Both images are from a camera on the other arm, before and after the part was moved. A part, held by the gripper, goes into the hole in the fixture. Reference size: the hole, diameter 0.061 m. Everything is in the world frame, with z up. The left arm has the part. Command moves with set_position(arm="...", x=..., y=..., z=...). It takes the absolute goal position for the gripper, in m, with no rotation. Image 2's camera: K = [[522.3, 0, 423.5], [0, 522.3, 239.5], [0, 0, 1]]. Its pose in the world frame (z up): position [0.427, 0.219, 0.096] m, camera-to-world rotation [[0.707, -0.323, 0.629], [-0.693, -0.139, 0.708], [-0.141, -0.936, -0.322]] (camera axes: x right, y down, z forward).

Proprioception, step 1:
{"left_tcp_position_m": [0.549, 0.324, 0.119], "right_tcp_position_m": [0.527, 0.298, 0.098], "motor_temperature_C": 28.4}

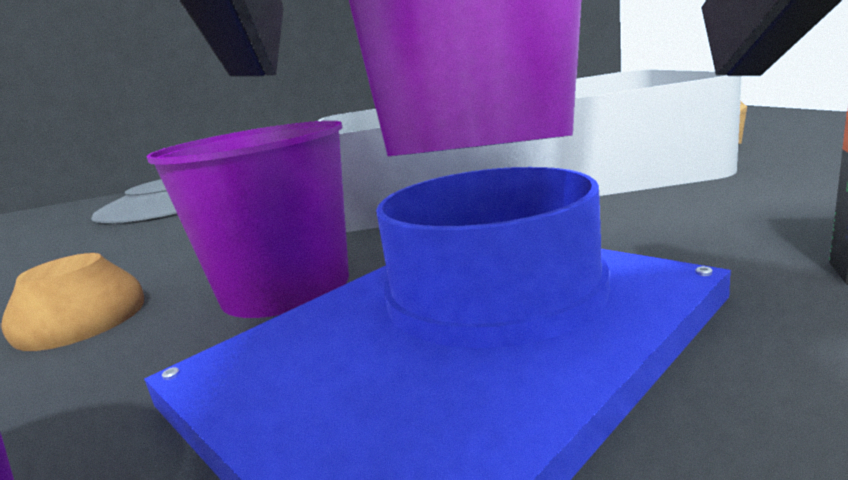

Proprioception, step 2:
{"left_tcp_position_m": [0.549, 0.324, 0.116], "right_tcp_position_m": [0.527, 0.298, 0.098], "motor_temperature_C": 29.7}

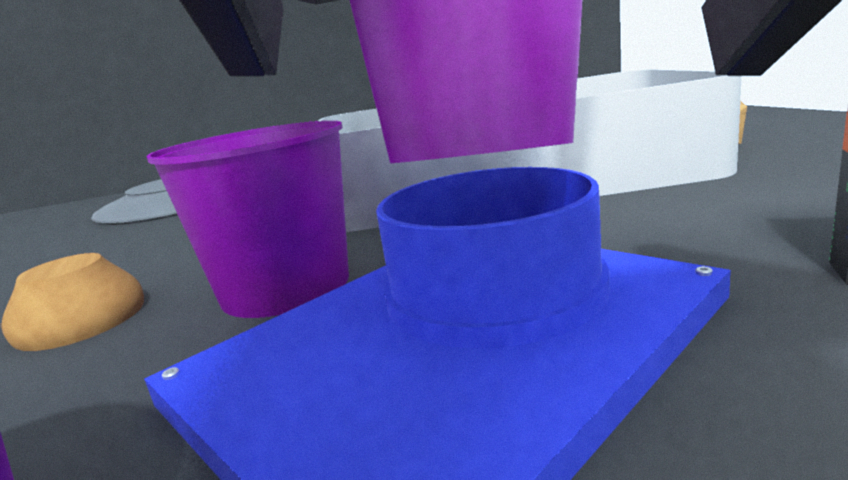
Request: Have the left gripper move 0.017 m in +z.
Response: set_position(arm="left", x=0.549, y=0.324, z=0.133)
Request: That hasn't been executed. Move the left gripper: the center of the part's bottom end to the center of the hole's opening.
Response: set_position(arm="left", x=0.548, y=0.323, z=0.104)
